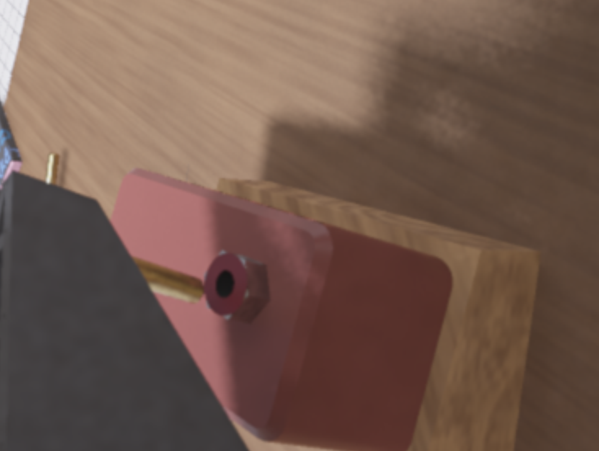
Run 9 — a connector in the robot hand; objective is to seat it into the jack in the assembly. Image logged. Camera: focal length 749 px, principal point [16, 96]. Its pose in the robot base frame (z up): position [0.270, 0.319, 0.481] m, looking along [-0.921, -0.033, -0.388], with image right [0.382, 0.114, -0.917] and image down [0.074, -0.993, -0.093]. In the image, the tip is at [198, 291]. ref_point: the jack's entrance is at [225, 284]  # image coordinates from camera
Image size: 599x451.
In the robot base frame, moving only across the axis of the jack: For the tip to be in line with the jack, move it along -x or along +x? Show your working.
Move down in the image ≈ -2.0 mm, along [0.16, -0.97, 0.18]
Move farther from the camera ≈ -2.4 mm, along [-0.99, -0.16, 0.03]
x: -2.0 × 0.16 + -2.4 × -0.99 = 2.1 mm
So: +x
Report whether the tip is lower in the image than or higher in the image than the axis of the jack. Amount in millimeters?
Lower, 2.0 mm
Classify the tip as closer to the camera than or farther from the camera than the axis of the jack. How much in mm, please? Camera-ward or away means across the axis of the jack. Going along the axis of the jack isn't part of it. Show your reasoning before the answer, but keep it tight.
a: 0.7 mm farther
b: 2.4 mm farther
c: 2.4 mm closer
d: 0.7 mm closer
Tip at [198, 291], jack at [225, 284]
Gap along the axis ≈ 2.7 mm
Pushed straight in, it lands at [212, 294]
Its miss has a component of 10.8 px farther from the camera
Scale that way ≈ 4.46 px/mm
Offset = 10.8 / 4.46 = 2.4 mm
So: b
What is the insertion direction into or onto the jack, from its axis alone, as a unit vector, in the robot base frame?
[0.00, -0.18, -0.98]
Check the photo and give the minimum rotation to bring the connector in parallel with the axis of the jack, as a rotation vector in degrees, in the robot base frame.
[4, 5, -1]
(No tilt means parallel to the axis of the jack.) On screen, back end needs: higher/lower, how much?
Lower, 5°
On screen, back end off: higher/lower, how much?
Higher, 5°
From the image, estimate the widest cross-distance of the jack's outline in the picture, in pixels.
29 px
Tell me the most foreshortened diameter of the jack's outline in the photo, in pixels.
19 px
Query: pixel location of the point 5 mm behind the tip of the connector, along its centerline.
[171, 282]
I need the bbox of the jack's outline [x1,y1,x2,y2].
[215, 269, 235, 298]
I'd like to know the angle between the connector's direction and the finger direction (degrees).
90°
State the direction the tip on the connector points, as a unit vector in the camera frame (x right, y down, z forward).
[0.89, 0.34, 0.30]
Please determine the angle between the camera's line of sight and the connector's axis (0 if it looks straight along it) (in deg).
55°
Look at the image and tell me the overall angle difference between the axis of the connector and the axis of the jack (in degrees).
6°
